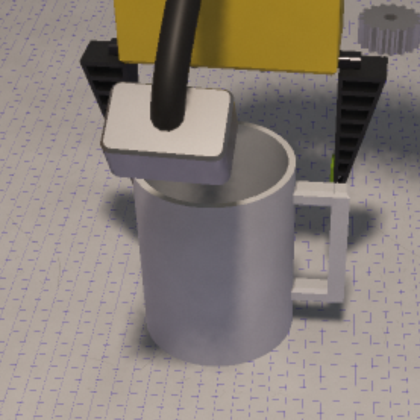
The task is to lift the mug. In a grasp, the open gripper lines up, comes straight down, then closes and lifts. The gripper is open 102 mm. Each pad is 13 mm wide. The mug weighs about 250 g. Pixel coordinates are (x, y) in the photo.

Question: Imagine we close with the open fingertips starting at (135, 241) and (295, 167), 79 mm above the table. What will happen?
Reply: It's held firmly, and lifts cleanly.
